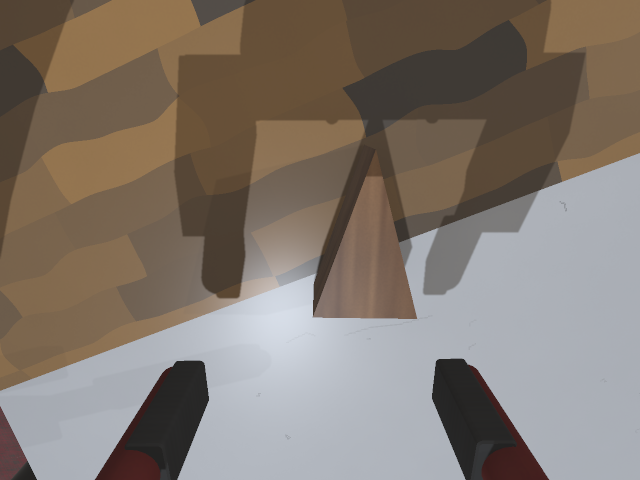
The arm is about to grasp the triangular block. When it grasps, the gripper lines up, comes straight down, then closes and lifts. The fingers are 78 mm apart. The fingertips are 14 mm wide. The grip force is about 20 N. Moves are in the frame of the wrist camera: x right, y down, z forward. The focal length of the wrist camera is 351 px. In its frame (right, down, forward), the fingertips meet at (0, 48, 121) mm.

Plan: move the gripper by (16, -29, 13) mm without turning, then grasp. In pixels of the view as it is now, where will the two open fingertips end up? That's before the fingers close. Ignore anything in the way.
(258, 291) and (462, 289)

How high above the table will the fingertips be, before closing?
16 mm

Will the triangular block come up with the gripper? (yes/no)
yes
